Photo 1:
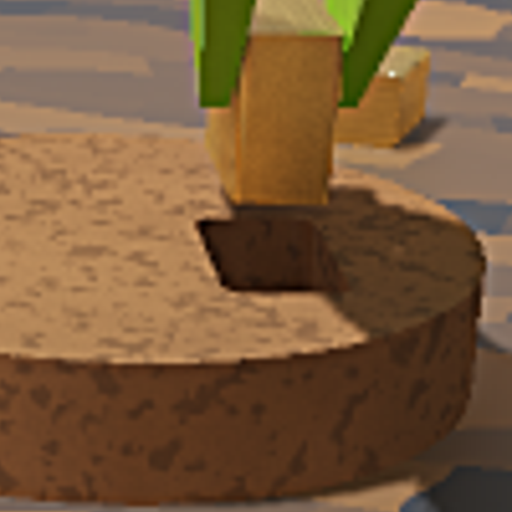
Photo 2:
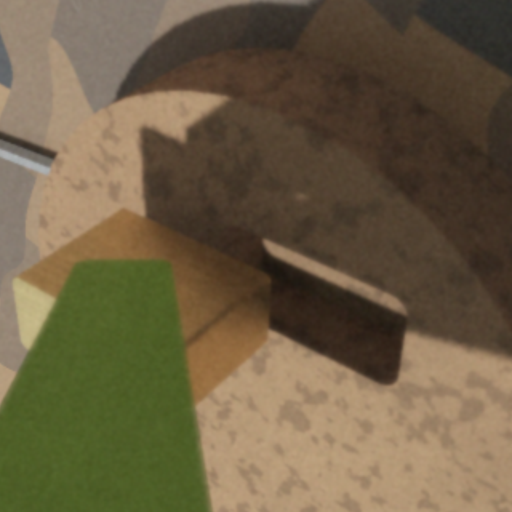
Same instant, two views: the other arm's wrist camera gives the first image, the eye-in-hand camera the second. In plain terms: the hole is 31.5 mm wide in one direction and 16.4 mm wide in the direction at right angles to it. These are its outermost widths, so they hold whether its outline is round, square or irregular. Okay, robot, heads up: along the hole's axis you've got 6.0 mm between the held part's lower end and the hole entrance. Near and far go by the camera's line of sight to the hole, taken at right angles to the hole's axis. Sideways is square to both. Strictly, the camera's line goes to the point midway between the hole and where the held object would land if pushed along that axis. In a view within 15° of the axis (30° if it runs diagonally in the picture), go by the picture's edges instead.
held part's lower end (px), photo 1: [264, 173]
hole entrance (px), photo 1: [270, 254]
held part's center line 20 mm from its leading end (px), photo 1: [277, 23]
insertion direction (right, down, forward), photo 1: [-0.02, 0.89, 0.45]
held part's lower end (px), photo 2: [192, 274]
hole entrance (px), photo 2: [307, 304]
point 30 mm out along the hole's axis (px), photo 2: [174, 425]
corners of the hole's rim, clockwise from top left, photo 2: [221, 219], [410, 303], [396, 392], [221, 305]
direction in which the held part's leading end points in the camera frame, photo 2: [0.60, -0.46, 0.65]
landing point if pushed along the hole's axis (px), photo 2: [217, 255]
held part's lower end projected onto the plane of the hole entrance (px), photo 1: [261, 216]

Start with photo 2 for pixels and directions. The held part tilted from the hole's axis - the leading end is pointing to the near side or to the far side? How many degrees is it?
far side, 1°

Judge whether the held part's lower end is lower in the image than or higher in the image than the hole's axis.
higher

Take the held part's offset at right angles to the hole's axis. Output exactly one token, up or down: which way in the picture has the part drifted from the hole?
up

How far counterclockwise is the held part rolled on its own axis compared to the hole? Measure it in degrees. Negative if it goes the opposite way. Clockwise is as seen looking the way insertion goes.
0

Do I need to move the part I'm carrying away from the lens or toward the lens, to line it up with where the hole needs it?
I need to move it toward the lens.

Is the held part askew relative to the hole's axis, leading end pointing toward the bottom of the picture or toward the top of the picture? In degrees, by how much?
0°

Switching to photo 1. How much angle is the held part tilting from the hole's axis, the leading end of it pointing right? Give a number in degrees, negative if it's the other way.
-1

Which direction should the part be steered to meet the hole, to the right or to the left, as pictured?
It should be steered to the right.
